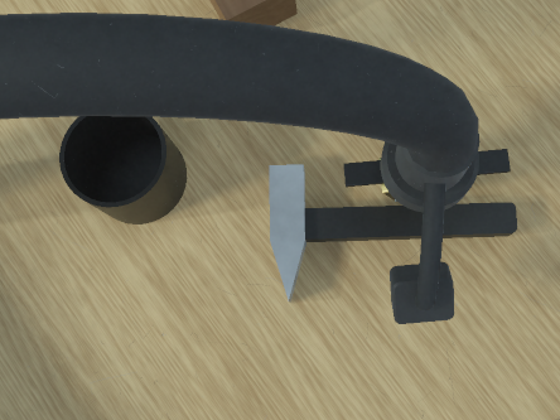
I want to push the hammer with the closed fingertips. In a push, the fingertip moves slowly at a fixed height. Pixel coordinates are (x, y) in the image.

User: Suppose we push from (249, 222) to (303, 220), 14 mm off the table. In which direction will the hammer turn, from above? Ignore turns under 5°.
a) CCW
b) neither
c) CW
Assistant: b

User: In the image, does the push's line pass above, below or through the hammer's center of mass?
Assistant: Through it

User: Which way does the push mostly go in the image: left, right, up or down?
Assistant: right
